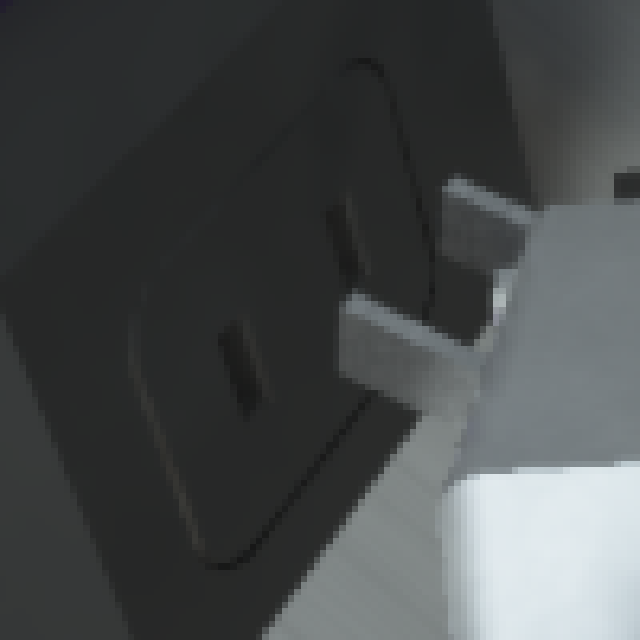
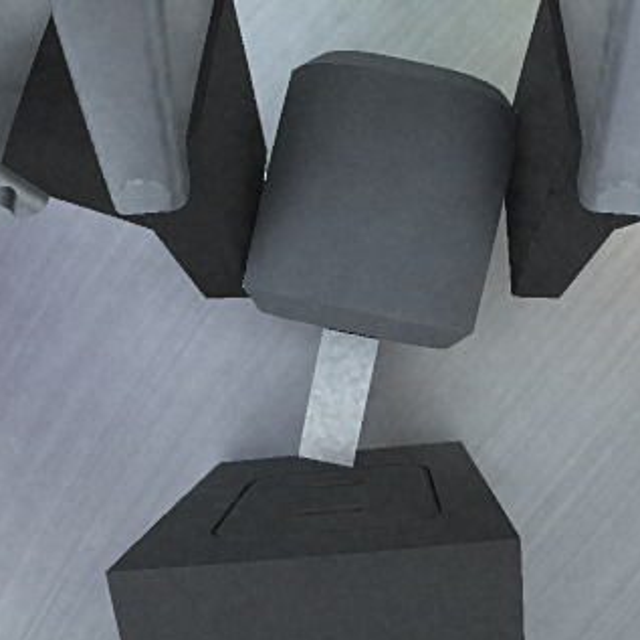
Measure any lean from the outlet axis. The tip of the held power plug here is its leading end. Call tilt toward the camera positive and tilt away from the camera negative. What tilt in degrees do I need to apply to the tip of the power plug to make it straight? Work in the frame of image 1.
-11°
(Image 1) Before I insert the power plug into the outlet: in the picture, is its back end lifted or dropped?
Dropped
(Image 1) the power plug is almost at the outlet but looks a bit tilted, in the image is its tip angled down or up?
its tip is angled up.
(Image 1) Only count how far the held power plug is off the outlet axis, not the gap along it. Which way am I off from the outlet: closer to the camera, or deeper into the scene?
Deeper into the scene.
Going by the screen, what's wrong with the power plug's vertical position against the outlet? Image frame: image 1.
It's high
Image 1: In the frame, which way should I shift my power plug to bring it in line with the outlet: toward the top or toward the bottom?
bottom
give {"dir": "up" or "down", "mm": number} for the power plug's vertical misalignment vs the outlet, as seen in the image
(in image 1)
{"dir": "up", "mm": 3.5}
